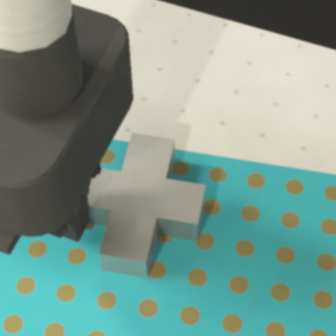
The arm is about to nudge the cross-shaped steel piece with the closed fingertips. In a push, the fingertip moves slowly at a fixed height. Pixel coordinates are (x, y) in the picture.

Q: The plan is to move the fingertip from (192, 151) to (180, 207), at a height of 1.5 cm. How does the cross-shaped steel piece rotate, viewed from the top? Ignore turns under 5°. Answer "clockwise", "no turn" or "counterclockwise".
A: clockwise
